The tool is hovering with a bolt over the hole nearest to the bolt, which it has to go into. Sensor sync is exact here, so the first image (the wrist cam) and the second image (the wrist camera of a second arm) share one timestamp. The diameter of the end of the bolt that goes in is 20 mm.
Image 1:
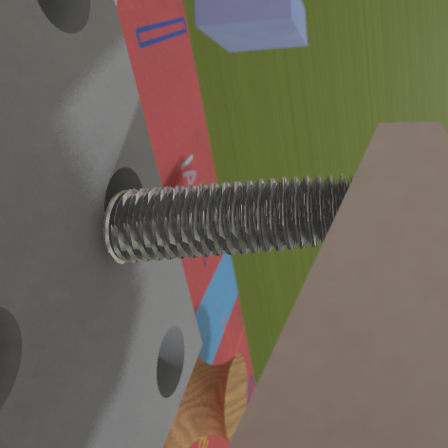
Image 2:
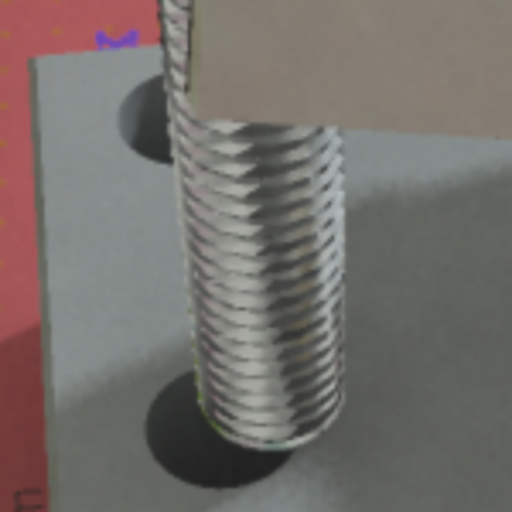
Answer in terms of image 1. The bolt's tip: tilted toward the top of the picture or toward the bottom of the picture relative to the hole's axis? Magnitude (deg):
0°

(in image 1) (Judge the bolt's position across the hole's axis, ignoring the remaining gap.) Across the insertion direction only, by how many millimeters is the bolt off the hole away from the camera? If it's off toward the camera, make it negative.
-4.5 mm

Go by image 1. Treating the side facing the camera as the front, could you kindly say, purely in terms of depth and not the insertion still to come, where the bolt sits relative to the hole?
In front of it
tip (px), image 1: x=121, y=225
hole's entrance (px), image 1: x=125, y=203
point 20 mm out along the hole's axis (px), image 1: x=195, y=198
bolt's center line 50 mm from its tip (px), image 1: x=304, y=211
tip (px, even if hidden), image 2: x=272, y=395
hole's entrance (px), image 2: x=223, y=424
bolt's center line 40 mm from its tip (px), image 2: x=260, y=185
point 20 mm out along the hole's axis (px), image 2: x=215, y=328
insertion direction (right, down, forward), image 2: [0.00, 0.63, 0.78]
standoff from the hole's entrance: 1.4 mm
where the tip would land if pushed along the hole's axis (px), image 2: x=272, y=402
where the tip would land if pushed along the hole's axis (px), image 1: x=116, y=226

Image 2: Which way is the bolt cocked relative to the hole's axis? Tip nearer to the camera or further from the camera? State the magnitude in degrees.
0°
